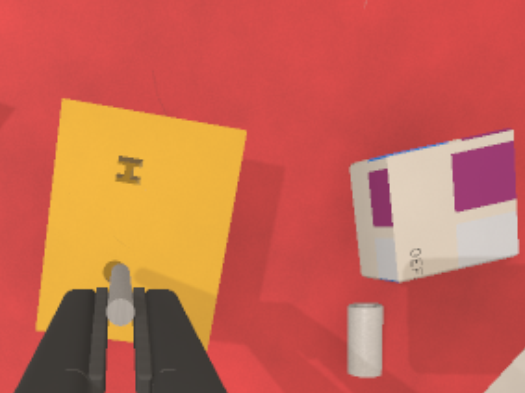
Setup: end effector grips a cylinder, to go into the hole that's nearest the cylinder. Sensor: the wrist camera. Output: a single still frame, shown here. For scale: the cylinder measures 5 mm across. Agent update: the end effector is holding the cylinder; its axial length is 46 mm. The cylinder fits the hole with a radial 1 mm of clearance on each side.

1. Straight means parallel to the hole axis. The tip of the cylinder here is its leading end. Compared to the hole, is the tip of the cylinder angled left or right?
Right.
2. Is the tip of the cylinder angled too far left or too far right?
Too far right
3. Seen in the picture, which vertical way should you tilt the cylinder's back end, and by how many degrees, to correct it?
Up, 4°
